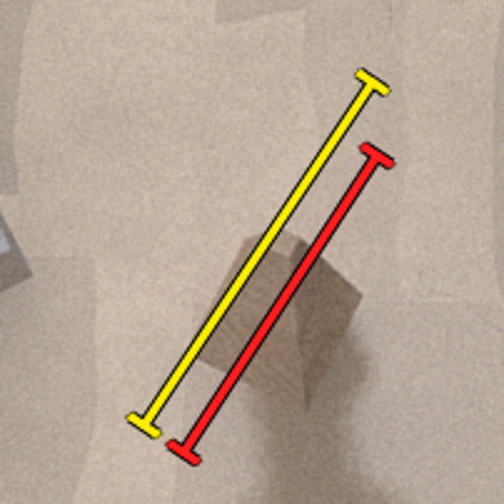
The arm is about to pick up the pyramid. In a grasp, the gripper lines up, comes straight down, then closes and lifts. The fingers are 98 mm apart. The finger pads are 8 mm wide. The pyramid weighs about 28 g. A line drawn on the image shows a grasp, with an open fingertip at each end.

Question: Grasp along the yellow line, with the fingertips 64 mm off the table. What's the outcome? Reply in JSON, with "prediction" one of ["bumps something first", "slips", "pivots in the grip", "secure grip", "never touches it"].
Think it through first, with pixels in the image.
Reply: Open fingertips: [143, 425] and [372, 82]
Way in: clear.
The fingers overlap it by 11 mm from their tips.
Width at the pads: 10 mm
Once gripped, the pads press on it about 15° from head-on.
Weight: about 28 g
Center of mass: [276, 305], 4 mm horizontally from the middle of where it's gripped
The pads can hold that.
Answer: {"prediction": "secure grip"}
